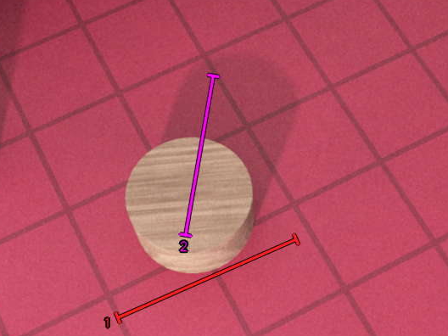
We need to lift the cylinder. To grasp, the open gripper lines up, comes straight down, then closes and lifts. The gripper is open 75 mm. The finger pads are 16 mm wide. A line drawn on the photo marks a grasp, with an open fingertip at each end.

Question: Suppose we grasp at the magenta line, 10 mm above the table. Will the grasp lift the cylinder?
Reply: No
